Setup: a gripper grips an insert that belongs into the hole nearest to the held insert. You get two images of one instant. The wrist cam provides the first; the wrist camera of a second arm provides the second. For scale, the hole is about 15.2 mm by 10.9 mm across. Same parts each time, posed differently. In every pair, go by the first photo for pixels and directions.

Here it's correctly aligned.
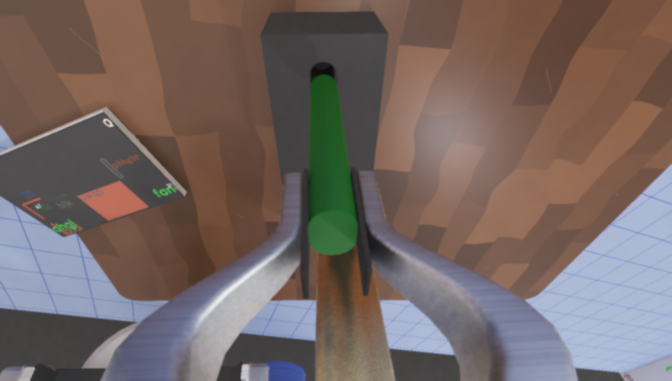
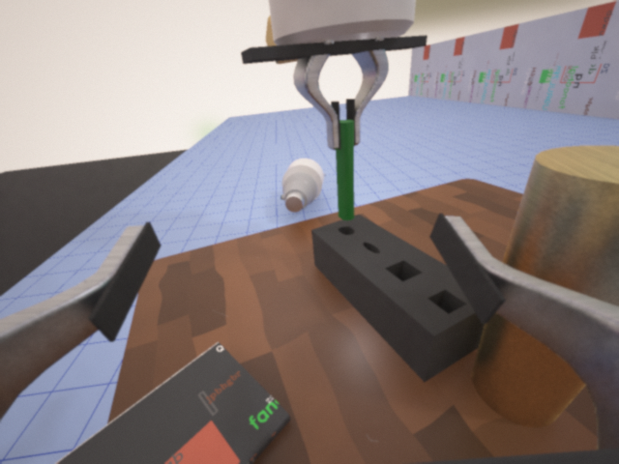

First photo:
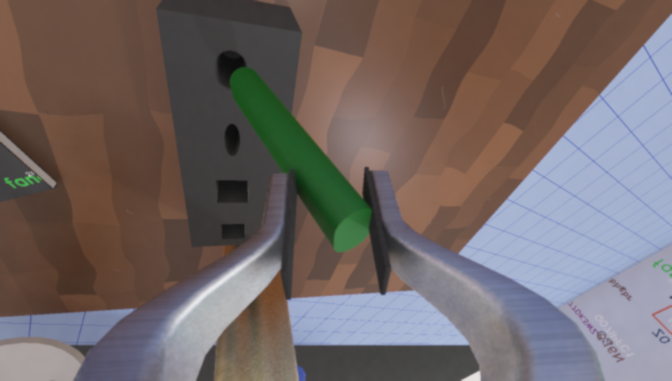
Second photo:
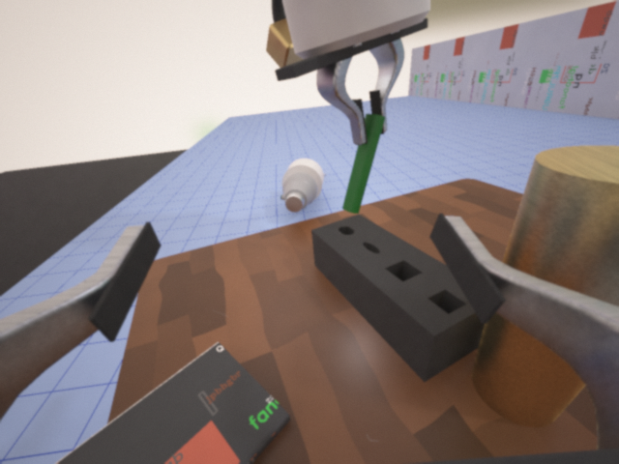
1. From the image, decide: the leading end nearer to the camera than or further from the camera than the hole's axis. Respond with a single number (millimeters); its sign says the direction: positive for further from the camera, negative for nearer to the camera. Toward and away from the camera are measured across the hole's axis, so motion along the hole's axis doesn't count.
-1
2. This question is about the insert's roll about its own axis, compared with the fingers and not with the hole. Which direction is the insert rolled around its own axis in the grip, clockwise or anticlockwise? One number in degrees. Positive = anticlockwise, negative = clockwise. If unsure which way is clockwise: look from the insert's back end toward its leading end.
-2
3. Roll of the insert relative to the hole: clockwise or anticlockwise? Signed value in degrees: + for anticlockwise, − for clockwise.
+12
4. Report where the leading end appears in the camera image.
(245, 87)
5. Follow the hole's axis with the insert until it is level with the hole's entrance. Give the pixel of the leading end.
(245, 69)
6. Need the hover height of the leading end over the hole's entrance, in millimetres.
16 mm

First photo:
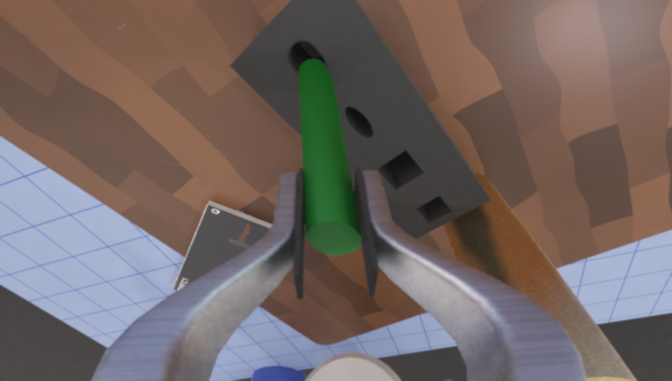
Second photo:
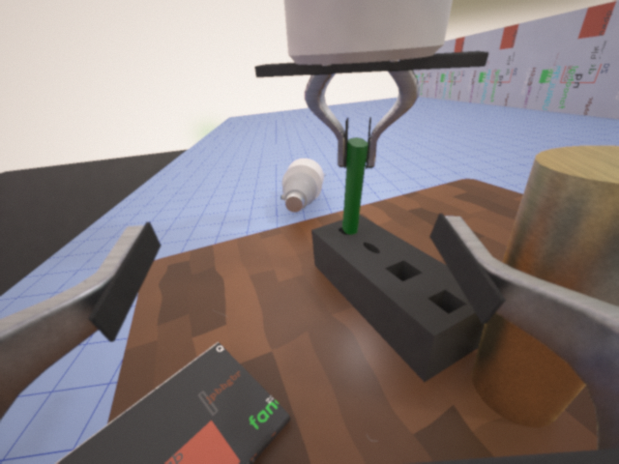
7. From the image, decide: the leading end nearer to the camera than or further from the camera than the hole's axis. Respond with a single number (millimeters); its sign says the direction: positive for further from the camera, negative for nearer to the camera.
+3
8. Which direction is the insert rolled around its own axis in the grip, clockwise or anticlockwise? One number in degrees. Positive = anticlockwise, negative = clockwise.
+30
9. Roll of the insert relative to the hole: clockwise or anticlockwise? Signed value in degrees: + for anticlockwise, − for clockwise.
-10
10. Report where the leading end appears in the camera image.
(316, 77)
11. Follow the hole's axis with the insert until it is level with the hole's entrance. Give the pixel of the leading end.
(316, 74)
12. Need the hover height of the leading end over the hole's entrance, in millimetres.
4 mm

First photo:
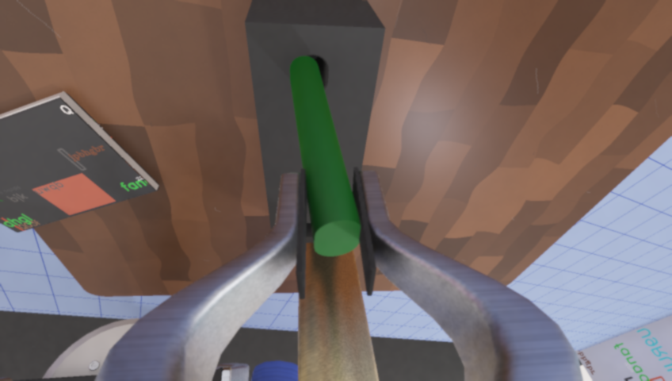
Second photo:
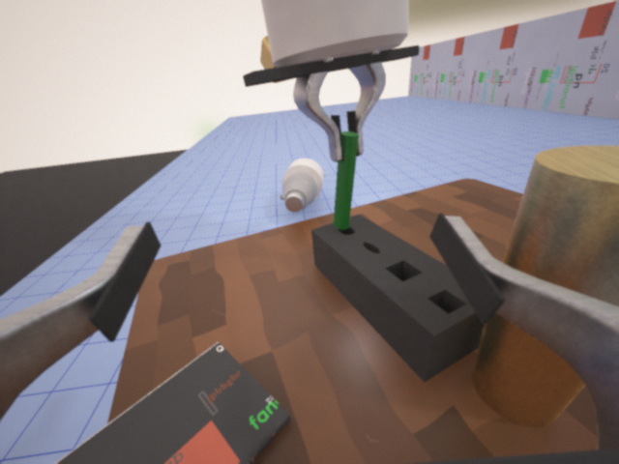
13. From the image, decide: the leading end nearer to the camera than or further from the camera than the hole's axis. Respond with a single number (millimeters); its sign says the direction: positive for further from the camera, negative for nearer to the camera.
-3
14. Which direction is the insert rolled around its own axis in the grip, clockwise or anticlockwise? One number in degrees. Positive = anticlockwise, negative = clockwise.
-3
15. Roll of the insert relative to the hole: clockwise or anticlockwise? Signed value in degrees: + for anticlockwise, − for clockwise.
+1
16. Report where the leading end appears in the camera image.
(304, 75)
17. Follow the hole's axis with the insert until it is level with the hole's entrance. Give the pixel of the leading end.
(303, 69)
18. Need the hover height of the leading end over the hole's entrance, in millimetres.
5 mm

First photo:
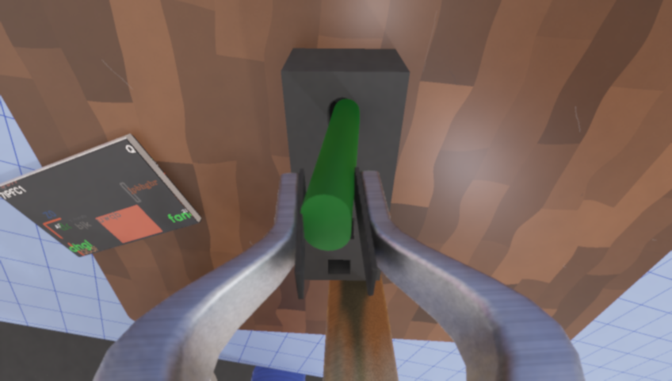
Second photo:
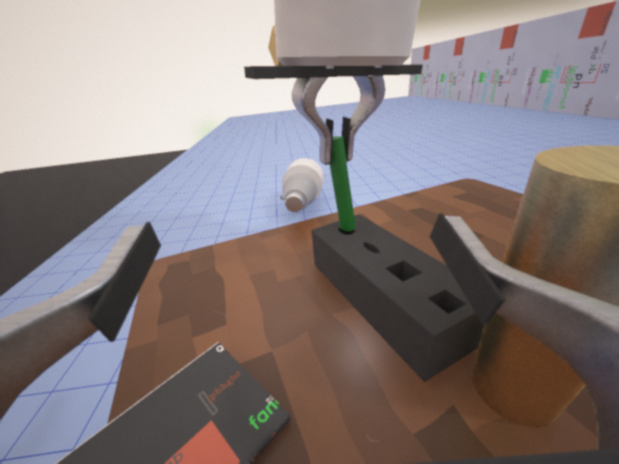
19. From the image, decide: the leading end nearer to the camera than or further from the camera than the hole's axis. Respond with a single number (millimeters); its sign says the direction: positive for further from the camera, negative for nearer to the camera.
-1
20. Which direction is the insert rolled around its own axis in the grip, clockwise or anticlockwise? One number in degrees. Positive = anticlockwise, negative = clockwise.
+2
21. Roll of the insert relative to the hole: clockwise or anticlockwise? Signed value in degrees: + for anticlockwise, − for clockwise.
+2
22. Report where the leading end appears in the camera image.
(346, 116)
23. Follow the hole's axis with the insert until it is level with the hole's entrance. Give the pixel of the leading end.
(346, 114)
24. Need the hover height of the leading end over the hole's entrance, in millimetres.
2 mm

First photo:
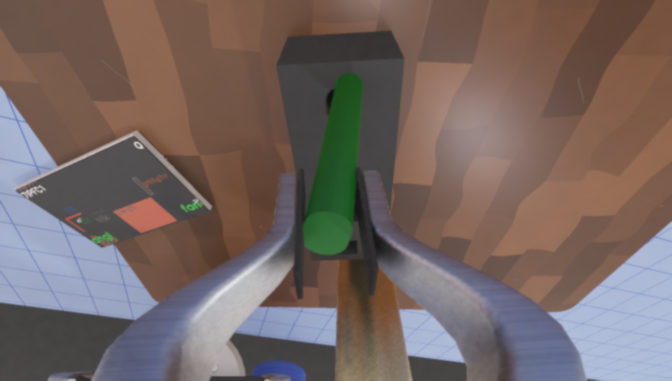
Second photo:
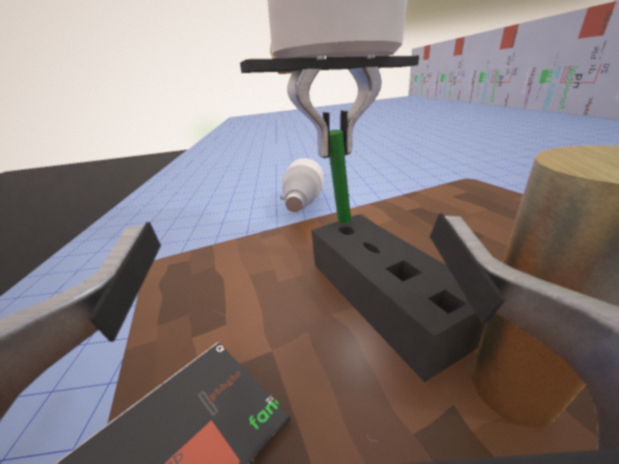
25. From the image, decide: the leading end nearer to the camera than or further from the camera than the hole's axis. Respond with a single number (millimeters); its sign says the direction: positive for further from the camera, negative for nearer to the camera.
-9
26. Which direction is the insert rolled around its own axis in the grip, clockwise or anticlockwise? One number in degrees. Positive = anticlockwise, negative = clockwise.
-11
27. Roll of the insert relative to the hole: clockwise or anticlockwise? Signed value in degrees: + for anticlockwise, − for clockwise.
-15
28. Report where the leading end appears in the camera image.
(348, 91)
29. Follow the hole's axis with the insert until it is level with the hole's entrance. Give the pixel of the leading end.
(347, 85)
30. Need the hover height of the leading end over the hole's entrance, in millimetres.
6 mm
